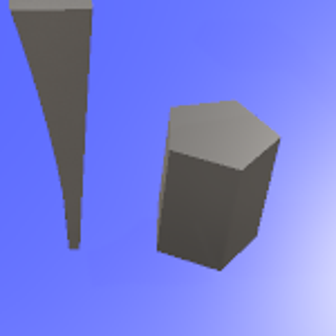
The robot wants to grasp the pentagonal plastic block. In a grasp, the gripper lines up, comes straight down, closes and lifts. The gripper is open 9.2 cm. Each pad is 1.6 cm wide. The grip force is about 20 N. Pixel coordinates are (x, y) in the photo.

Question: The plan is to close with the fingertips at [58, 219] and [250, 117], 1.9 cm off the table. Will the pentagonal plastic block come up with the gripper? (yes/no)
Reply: no
